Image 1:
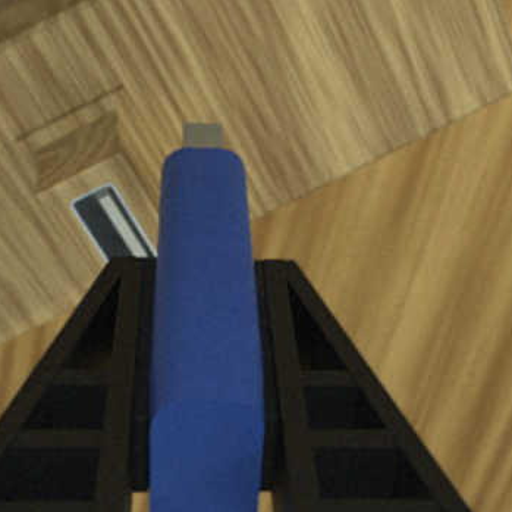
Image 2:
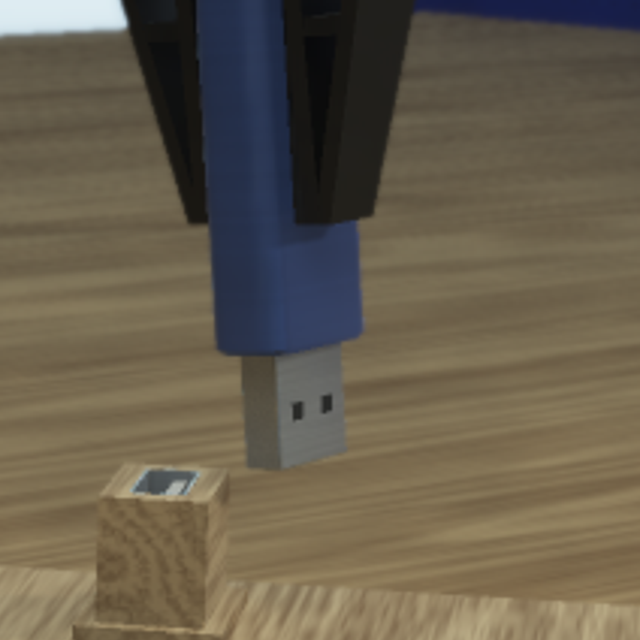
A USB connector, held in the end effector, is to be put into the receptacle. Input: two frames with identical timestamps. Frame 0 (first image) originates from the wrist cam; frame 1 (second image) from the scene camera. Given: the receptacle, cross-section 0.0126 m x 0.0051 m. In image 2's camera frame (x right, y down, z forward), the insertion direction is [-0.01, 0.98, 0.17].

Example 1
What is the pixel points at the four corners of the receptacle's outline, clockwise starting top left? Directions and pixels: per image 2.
(149, 469), (198, 472), (182, 495), (132, 492)
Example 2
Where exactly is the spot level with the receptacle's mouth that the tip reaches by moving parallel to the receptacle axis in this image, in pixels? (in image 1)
(199, 161)
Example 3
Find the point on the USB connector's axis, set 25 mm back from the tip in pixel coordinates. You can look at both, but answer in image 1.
(202, 287)
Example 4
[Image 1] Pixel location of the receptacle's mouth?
(117, 234)
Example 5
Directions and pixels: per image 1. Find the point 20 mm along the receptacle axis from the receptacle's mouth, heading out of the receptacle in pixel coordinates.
(123, 328)
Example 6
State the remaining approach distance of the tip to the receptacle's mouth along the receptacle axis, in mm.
2.2 mm
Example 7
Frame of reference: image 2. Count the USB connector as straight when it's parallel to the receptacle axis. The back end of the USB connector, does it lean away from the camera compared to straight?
Yes
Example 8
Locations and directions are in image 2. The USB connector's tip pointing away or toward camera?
toward
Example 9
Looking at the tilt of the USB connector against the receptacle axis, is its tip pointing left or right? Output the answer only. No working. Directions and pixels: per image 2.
Right
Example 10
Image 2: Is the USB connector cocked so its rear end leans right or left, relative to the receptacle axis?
Left
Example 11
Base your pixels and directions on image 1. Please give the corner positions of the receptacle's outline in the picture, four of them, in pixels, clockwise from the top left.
(71, 203), (110, 184), (160, 264), (123, 283)
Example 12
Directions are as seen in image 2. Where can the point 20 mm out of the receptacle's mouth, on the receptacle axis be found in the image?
(171, 289)
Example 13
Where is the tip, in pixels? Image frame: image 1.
(201, 169)
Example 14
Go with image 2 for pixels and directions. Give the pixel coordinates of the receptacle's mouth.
(165, 482)
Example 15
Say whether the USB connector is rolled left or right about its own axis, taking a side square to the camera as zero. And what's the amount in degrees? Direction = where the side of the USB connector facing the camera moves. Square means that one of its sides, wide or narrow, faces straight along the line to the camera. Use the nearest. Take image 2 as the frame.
35 degrees left
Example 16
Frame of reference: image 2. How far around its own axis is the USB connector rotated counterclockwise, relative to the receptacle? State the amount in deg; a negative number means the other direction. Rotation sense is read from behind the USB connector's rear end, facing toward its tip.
-28
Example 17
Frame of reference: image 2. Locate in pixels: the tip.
(297, 461)
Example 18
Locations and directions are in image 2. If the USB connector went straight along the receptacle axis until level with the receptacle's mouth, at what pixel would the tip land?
(296, 482)
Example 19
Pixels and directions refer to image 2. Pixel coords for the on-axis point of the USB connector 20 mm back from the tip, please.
(286, 267)
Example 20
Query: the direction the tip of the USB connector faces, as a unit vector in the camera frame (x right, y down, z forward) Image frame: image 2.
[0.07, 0.99, 0.13]
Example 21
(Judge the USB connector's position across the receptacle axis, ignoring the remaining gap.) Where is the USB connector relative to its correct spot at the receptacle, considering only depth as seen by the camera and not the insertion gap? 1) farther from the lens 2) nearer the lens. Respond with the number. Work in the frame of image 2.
1
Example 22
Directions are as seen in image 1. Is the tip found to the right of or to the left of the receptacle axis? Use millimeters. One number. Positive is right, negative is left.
10.8
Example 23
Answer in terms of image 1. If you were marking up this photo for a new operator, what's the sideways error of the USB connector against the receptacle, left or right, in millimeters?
Right, 10.8 mm
